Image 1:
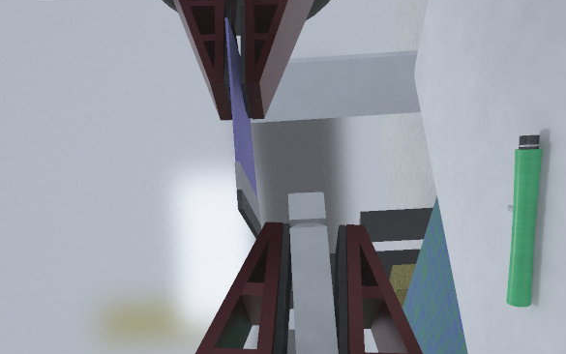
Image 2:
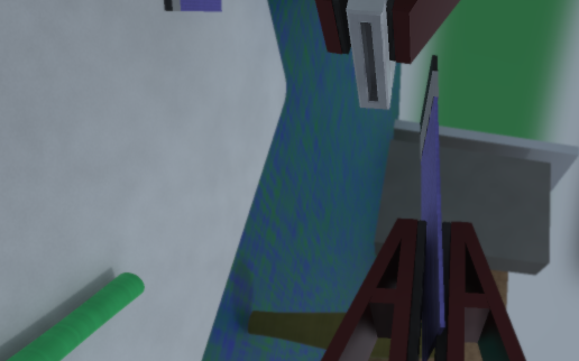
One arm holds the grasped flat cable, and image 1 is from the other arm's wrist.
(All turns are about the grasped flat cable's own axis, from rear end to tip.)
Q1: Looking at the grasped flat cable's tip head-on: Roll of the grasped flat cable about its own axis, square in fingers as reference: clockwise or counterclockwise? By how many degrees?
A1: counterclockwise, 7°
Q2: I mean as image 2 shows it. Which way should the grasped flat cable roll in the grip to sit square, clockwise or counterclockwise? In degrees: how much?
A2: counterclockwise, 7°
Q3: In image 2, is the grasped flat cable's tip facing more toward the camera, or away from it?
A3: away
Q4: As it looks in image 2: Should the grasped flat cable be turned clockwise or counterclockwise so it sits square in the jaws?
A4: counterclockwise
